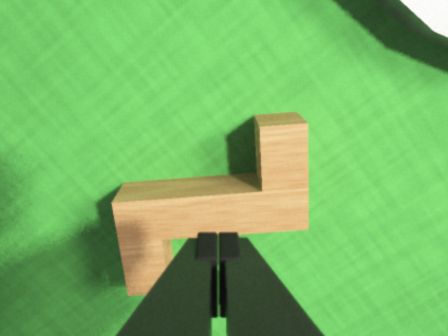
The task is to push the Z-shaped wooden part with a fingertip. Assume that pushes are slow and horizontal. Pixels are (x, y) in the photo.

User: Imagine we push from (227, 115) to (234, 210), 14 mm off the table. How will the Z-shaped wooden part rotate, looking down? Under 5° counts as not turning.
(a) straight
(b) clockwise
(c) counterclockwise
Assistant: b
